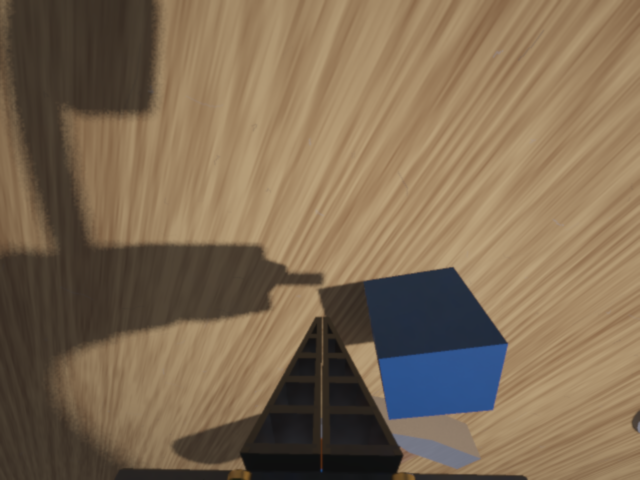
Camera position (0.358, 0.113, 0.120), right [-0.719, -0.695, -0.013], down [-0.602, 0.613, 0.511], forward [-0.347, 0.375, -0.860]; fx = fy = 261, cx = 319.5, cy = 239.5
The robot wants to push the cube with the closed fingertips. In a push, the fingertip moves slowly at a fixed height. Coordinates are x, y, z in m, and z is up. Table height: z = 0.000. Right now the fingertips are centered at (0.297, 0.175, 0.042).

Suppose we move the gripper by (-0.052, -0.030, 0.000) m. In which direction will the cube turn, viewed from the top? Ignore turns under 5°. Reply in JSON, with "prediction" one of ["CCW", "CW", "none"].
{"prediction": "CW"}

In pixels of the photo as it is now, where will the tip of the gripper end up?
(450, 345)
